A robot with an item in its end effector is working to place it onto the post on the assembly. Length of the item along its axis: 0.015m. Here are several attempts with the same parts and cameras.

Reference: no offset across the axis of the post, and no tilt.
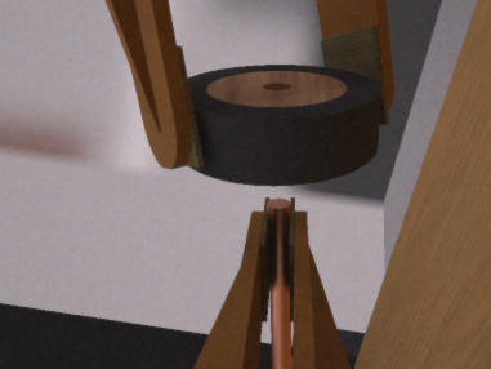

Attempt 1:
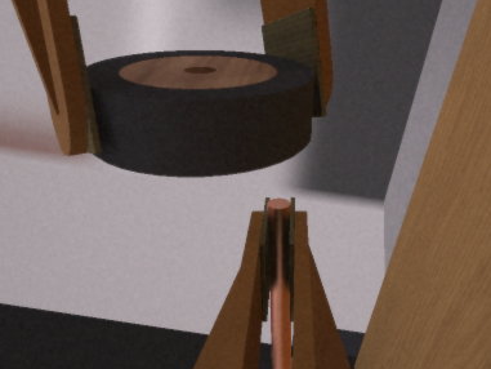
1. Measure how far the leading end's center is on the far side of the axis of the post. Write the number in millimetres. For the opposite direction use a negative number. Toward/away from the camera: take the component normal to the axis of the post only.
-8.2

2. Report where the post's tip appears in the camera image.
(279, 203)

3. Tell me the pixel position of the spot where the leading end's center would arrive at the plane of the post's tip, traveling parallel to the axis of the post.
(209, 222)

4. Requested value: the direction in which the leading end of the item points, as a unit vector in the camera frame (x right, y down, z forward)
[-0.03, 0.93, 0.37]

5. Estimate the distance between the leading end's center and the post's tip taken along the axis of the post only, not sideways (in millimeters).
22.4 mm

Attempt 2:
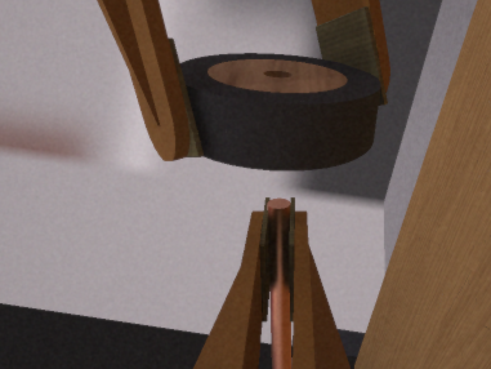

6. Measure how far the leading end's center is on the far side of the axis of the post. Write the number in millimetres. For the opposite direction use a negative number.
1.9

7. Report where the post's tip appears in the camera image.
(279, 203)

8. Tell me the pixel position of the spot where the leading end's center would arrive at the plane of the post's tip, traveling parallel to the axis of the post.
(275, 200)

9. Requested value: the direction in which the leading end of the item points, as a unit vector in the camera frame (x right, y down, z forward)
[-0.07, 0.92, 0.39]

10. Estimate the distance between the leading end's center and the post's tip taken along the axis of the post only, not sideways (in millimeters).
18.8 mm
